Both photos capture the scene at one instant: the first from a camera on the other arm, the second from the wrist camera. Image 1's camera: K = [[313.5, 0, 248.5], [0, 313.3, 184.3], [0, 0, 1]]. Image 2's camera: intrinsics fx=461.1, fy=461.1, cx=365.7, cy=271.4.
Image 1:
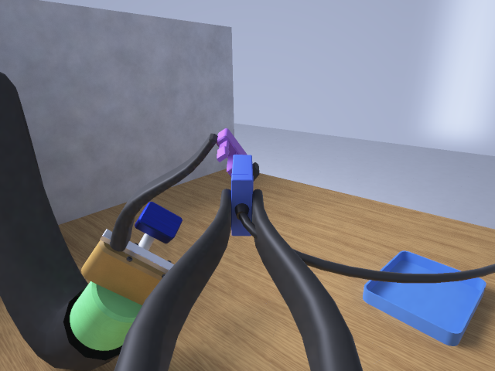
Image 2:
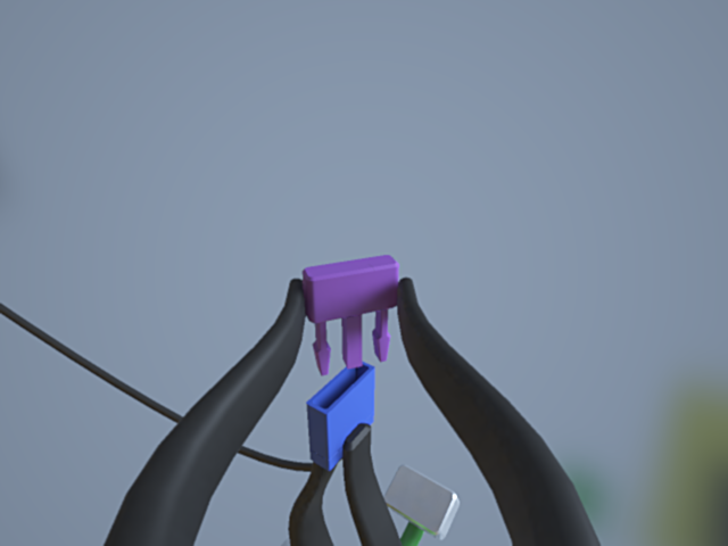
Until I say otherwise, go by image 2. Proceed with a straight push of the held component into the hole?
No. Twist the held component 35° counterclockwise, as seen from its rear end. Shift the held component 4.1 mm left and 4.5 mm farther from the camera. Then push it straight in.
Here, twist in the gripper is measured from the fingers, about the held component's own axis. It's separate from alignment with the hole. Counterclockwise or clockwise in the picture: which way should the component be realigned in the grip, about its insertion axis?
clockwise
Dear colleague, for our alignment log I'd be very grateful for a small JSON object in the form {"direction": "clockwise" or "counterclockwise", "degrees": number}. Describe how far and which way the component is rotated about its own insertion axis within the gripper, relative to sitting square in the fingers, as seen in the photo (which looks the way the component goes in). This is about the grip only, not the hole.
{"direction": "counterclockwise", "degrees": 19}
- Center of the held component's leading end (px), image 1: x=233, y=172
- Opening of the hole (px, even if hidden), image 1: x=242, y=180
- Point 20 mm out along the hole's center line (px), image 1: x=242, y=167
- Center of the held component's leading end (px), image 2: x=352, y=363
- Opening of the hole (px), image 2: x=342, y=384
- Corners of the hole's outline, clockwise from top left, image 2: x=310, y=402, x=356, y=361, x=370, y=367, x=326, y=410
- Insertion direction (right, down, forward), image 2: [-0.01, 0.88, 0.47]
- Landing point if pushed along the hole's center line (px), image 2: x=352, y=391
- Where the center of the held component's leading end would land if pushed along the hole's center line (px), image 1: x=232, y=182
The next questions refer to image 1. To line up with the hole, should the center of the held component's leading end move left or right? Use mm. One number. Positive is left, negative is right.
-6.0
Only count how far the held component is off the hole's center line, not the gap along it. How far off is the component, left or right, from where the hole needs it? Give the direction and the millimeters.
6.0 mm left
